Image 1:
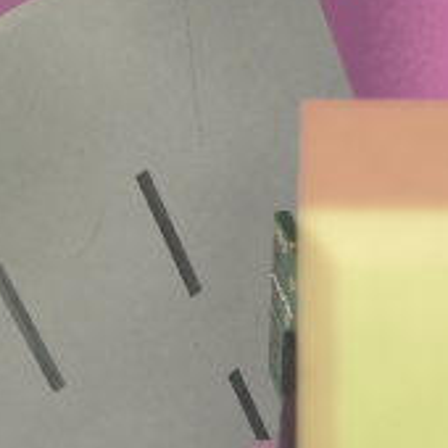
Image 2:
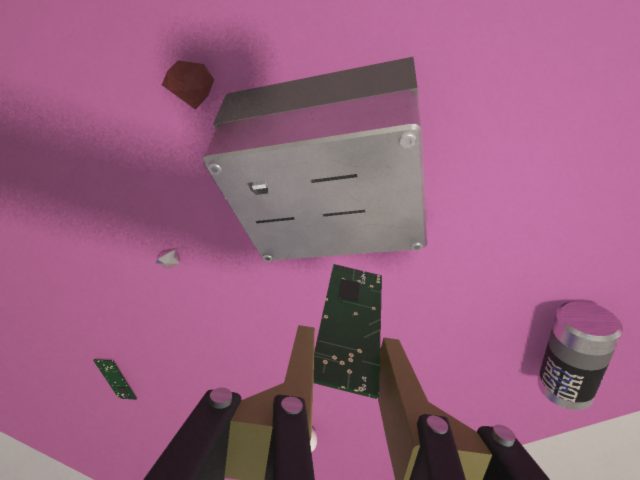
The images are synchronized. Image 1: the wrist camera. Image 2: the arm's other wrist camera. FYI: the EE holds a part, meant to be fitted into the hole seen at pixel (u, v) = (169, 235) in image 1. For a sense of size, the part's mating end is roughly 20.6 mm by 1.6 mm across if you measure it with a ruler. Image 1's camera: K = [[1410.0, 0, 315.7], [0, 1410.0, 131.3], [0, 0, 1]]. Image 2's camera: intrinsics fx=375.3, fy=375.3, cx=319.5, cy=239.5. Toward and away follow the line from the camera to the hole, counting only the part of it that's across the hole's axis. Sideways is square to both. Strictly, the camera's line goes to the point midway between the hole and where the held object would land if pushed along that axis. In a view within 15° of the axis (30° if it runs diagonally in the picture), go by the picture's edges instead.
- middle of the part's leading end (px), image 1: (277,292)
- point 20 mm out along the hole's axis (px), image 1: (246,285)
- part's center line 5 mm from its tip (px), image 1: (288,315)
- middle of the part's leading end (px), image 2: (357,270)
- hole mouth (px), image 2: (343,213)
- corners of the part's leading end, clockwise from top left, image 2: (333,263), (382,275), (381,278), (332,266)
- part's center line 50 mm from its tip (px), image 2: (345,367)
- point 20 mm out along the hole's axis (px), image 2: (341,245)
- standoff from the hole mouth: 0.036 m
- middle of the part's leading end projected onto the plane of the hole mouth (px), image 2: (359,207)
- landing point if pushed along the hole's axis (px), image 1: (131,197)
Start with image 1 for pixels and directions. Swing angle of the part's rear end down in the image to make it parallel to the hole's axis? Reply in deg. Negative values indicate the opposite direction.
-17
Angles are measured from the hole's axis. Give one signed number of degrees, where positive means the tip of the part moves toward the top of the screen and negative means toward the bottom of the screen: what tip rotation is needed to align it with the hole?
-17
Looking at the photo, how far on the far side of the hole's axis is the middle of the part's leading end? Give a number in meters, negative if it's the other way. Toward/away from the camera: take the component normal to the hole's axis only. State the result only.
-0.008
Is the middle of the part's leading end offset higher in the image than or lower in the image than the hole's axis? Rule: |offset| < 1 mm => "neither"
higher
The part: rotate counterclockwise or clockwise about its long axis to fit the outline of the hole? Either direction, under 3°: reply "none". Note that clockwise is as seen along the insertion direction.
counterclockwise
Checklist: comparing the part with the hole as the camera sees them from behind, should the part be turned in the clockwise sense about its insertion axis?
No
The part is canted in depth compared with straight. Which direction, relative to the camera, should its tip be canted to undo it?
Toward the camera
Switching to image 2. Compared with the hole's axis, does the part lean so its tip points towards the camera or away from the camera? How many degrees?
away, 20°
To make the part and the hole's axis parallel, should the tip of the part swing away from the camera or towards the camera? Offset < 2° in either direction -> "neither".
towards
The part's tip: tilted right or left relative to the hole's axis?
right
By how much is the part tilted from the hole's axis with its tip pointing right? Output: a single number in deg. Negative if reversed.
3
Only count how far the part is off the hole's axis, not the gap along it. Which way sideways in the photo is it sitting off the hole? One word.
right
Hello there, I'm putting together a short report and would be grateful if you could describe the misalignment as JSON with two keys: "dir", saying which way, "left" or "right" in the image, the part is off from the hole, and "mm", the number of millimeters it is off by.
{"dir": "right", "mm": 7}
